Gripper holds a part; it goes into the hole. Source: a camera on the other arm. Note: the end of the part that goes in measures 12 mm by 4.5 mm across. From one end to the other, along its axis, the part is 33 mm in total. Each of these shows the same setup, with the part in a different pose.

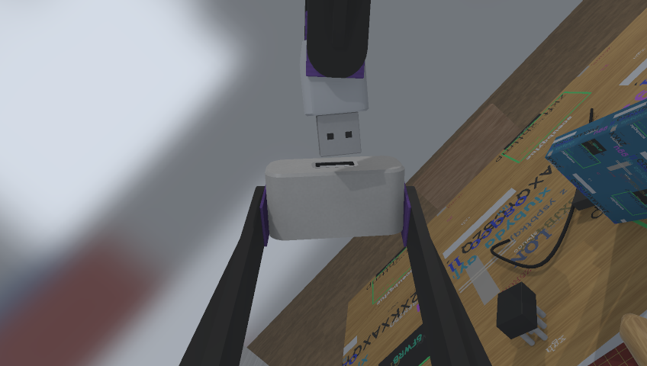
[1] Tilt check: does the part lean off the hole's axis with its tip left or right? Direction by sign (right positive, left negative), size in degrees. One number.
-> 4
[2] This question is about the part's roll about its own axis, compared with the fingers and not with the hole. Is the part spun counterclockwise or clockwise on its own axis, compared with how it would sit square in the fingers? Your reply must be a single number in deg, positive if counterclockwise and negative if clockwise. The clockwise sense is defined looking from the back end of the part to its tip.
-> 0

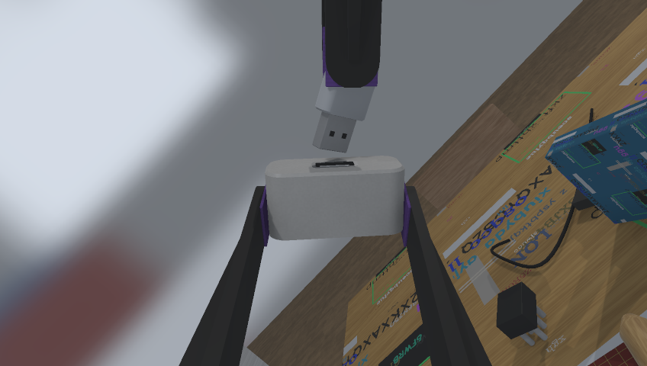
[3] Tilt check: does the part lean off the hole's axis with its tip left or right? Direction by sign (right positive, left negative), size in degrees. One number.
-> -18
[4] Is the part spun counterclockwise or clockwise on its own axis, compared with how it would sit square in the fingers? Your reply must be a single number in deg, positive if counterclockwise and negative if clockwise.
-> 31

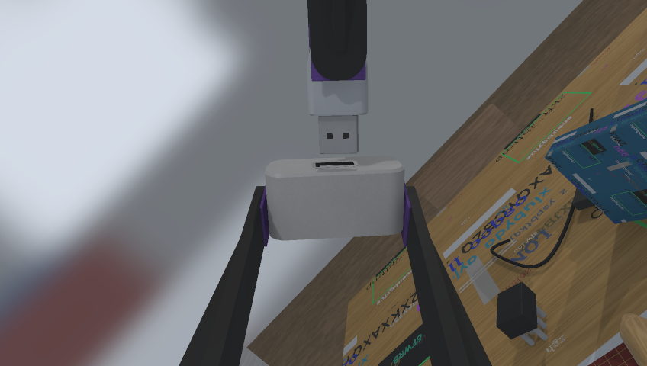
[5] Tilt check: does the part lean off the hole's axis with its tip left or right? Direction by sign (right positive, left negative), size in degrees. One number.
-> 0
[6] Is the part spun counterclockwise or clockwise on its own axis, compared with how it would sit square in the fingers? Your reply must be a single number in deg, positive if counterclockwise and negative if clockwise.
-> -14

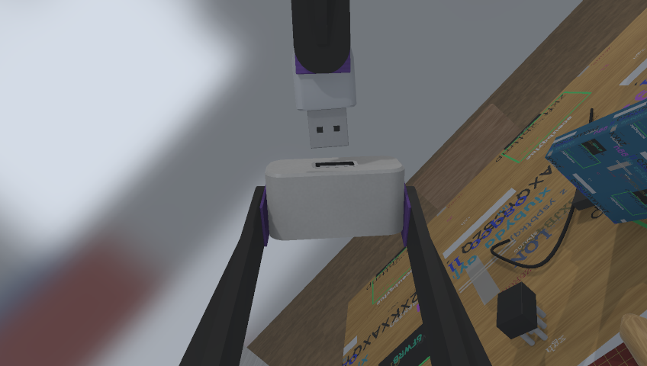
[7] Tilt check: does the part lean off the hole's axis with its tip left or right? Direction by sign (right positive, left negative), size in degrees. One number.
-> 3
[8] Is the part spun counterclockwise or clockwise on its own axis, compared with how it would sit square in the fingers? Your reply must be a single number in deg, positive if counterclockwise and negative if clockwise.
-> 1

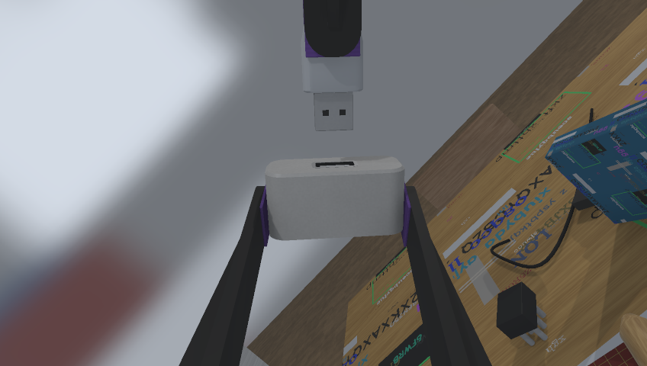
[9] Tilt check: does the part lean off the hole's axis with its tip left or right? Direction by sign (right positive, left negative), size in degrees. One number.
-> 0
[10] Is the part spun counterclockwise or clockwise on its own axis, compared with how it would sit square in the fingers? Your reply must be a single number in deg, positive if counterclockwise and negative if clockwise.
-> 0

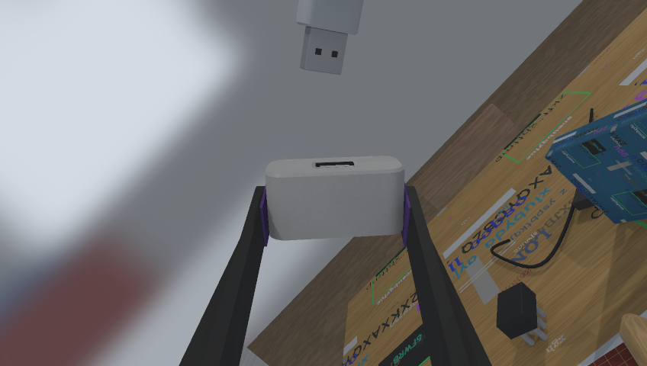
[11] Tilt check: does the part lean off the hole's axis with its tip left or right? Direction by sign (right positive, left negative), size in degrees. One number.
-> -11
